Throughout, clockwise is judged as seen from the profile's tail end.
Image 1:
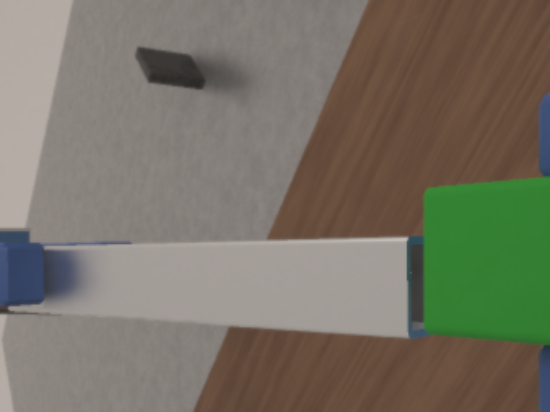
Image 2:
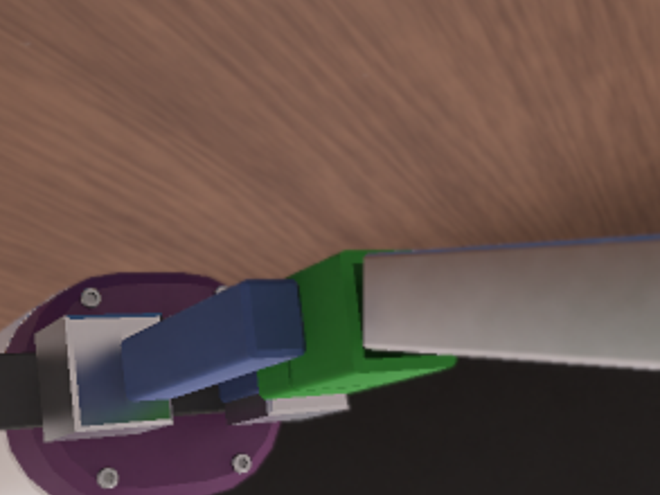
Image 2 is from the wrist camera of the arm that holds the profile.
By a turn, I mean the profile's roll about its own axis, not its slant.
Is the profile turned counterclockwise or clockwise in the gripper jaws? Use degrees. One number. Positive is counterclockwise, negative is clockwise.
0
